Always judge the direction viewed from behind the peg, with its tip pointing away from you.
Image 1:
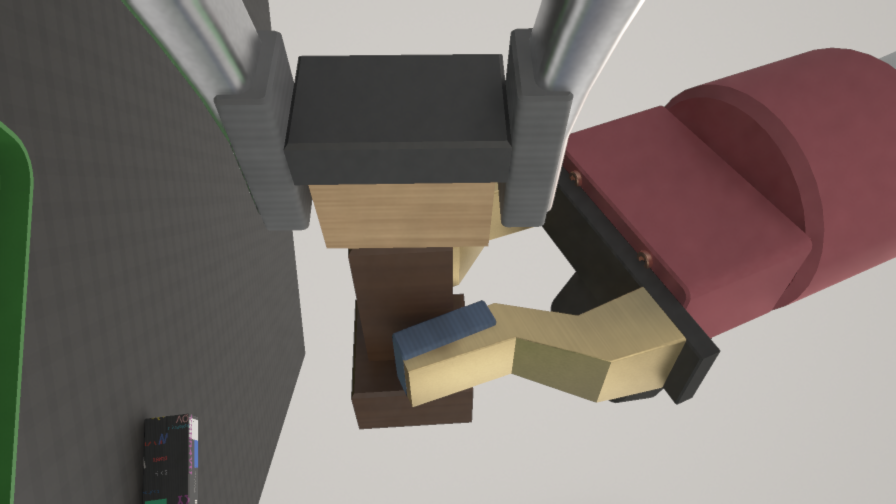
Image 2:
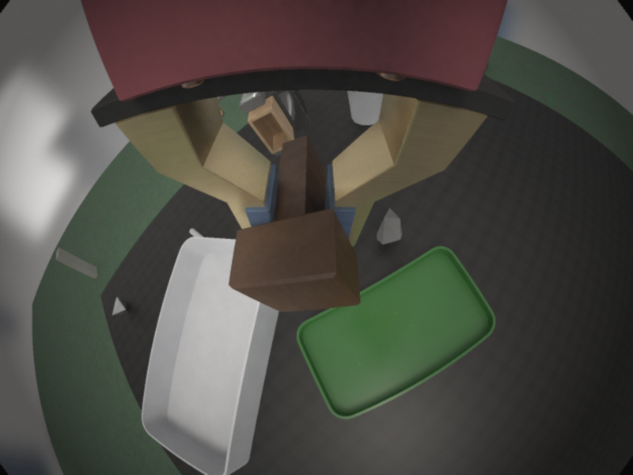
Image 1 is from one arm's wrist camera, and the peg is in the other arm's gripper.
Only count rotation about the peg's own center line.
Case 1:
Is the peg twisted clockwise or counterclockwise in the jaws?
Counterclockwise
